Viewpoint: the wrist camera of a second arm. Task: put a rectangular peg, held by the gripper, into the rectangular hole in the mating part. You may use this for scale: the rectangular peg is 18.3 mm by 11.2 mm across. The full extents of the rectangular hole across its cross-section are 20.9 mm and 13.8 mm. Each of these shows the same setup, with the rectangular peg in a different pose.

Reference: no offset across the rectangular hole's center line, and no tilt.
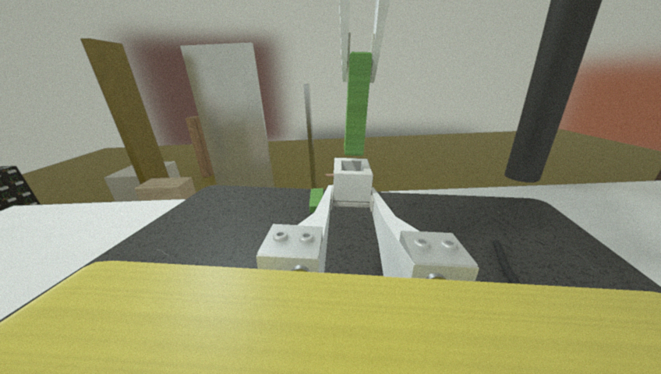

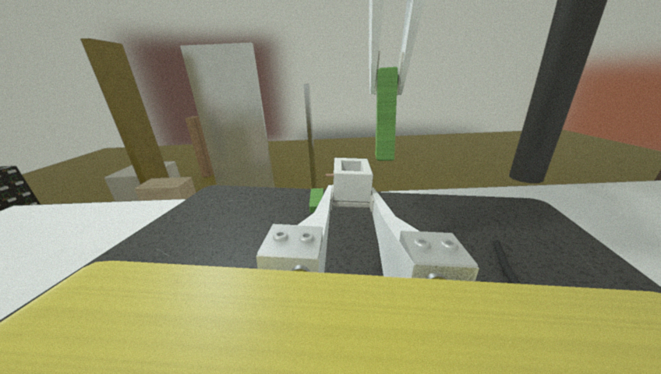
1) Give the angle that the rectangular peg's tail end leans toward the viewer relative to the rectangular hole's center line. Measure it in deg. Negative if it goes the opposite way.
-5.6
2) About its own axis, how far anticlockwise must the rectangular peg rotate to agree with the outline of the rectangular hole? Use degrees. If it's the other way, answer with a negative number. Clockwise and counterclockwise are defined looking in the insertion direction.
6.3
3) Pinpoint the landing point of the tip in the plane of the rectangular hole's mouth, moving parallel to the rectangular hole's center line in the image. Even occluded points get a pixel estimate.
(383, 162)

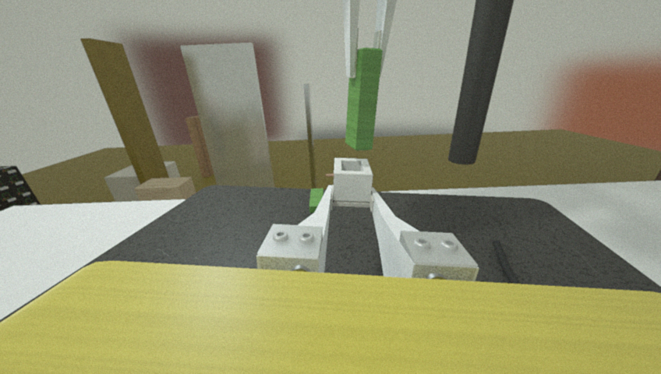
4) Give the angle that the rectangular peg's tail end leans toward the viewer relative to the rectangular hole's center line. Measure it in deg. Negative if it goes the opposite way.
0.0
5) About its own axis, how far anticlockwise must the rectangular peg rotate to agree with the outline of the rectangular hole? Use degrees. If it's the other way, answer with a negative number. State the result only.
-18.3
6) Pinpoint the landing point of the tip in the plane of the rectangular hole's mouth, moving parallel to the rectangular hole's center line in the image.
(356, 163)

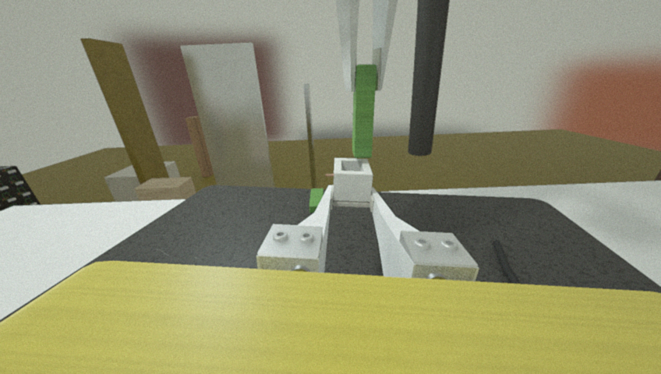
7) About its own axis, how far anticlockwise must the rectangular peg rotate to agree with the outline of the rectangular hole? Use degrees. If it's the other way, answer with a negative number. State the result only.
-1.8
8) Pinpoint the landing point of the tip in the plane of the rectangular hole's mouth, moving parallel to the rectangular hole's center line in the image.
(360, 160)

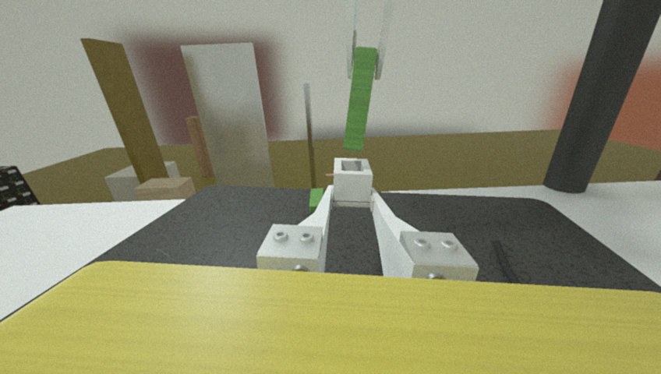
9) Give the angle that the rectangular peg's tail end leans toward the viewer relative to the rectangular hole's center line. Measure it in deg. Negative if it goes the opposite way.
-8.7
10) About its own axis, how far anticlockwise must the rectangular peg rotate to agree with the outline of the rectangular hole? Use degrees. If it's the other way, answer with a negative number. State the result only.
8.1
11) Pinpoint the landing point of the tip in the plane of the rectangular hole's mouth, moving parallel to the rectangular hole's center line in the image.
(352, 166)

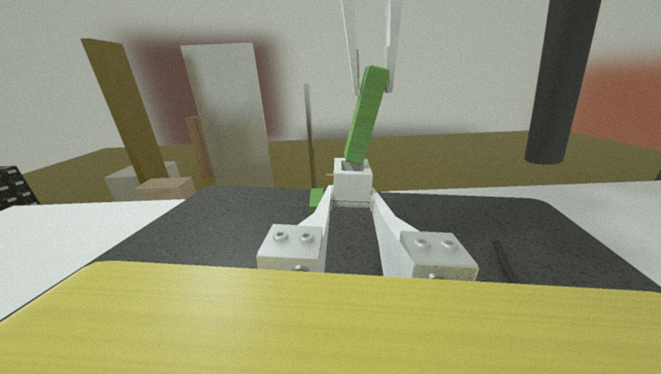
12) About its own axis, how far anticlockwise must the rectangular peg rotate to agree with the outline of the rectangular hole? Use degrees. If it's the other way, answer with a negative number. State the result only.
-1.2
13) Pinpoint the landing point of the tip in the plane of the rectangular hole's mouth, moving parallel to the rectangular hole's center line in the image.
(352, 164)
